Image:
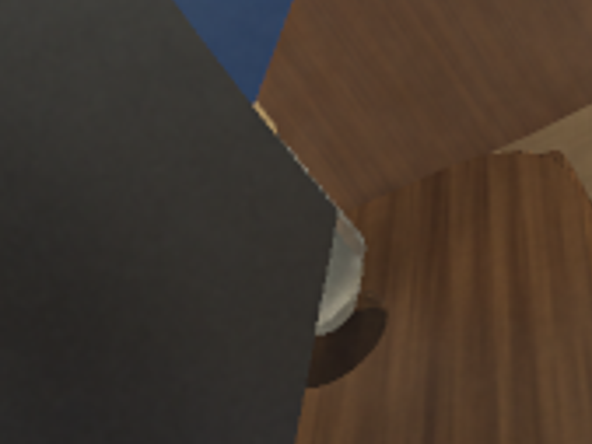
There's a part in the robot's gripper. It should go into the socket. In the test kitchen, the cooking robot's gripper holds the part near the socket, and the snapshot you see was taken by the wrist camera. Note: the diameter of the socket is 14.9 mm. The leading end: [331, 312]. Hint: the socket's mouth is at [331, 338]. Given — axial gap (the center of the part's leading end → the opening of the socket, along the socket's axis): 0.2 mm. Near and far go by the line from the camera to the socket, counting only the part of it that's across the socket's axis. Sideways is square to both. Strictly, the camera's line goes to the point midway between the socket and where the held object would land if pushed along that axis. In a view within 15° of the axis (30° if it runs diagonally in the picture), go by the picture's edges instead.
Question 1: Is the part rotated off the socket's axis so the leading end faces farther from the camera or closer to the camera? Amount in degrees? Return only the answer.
0°
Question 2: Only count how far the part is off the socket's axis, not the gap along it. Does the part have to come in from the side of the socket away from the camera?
Yes
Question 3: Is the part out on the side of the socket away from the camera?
Yes
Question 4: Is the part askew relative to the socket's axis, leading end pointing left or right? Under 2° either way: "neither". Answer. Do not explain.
neither
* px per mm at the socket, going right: 8.1
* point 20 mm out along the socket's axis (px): [228, 226]
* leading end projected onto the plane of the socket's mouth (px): [331, 312]
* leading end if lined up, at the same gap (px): [330, 337]
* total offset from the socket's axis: 4.9 mm
